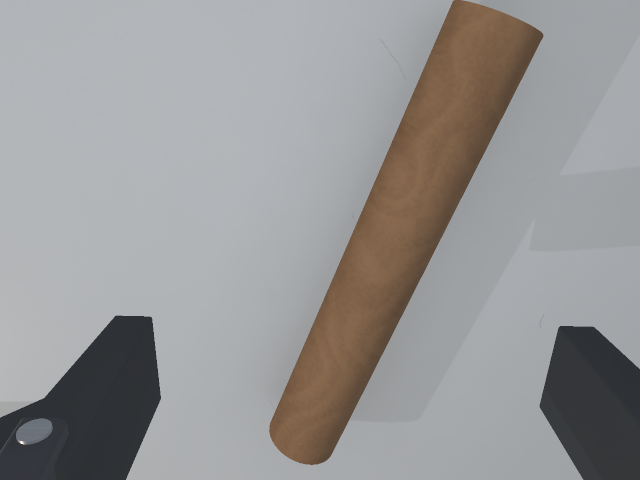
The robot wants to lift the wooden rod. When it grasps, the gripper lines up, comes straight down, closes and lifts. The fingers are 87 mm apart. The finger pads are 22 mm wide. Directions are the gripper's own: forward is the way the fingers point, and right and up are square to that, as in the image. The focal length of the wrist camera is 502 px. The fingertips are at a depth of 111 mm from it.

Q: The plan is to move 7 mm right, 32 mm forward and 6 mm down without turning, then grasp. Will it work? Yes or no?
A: No

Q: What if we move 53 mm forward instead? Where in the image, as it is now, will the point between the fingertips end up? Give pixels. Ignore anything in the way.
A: [342, 263]

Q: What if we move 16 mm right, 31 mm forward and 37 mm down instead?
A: [392, 403]

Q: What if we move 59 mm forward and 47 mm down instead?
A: [335, 373]

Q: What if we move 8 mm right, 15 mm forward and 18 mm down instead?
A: [377, 387]
